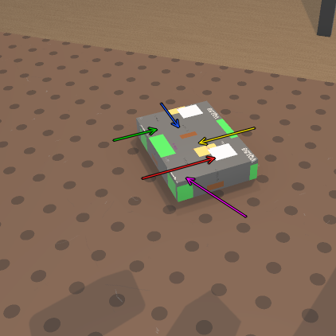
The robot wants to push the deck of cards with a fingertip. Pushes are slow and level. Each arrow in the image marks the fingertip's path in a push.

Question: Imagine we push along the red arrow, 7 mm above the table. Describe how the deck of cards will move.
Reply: It slides, and turns counterclockwise by about 35° (seen from above).

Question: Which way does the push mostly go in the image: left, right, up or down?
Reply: right
